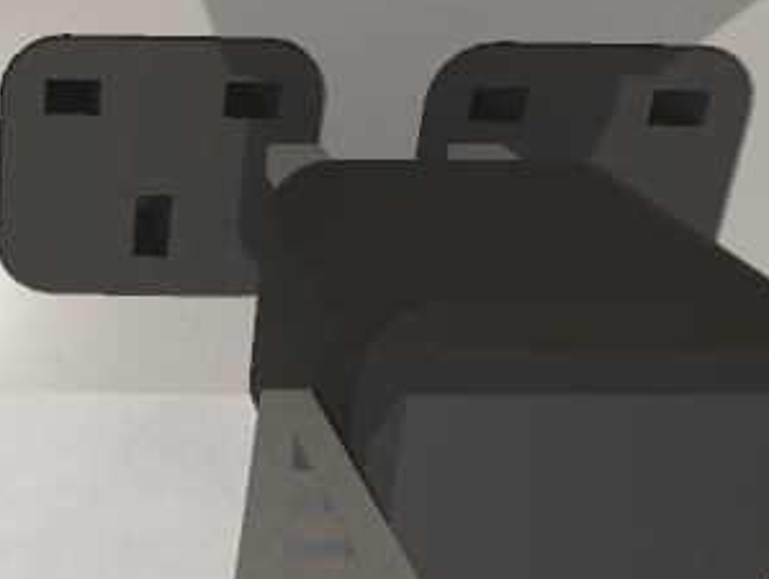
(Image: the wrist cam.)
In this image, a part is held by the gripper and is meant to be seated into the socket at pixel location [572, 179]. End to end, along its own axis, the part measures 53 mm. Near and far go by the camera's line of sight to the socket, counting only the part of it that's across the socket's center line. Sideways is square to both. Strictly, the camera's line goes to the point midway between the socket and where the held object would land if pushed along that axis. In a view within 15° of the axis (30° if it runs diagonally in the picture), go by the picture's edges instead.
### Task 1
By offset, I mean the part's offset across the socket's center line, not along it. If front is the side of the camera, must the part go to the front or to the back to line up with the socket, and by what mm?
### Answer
To the back, 14.8 mm.

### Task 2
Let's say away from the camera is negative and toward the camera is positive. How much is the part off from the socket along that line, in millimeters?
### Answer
+14.8 mm

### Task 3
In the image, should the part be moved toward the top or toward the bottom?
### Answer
Top

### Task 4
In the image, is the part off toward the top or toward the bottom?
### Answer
Bottom

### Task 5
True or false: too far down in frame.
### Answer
True
